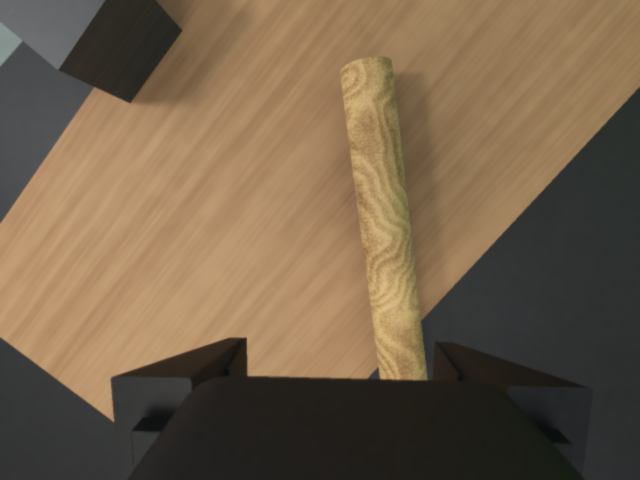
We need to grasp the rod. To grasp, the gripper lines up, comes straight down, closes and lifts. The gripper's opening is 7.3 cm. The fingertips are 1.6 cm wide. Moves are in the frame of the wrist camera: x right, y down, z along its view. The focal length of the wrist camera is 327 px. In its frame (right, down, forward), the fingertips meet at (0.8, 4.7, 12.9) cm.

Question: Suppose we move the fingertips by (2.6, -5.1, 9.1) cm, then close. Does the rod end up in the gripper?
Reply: Yes

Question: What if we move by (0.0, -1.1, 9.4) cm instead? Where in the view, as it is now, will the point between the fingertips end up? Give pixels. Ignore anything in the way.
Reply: (331, 292)

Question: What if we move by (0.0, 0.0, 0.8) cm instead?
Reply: (338, 351)
